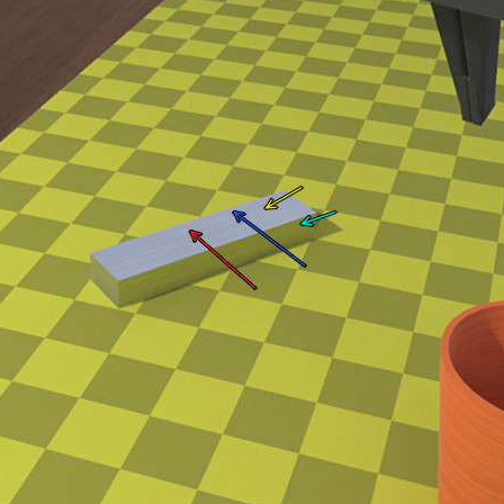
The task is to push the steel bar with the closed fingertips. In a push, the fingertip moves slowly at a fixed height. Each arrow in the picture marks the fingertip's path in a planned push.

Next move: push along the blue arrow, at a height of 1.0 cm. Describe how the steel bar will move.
It slides, and turns counterclockwise by about 30° (seen from above).
